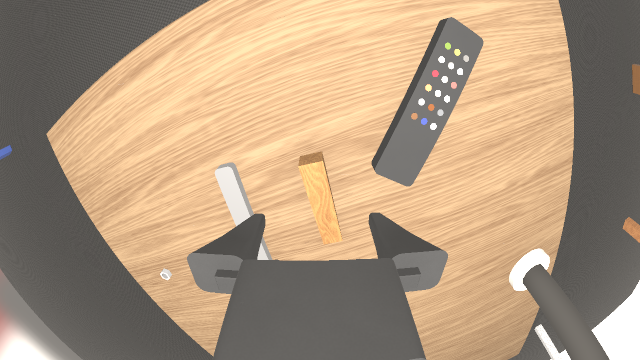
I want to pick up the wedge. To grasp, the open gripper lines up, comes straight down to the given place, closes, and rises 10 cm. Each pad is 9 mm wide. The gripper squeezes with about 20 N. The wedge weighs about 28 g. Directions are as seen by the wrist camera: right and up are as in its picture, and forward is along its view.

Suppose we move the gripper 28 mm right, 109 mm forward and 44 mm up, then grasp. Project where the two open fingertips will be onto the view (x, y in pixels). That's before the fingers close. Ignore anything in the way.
[313, 161] and [376, 161]

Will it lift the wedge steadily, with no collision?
No
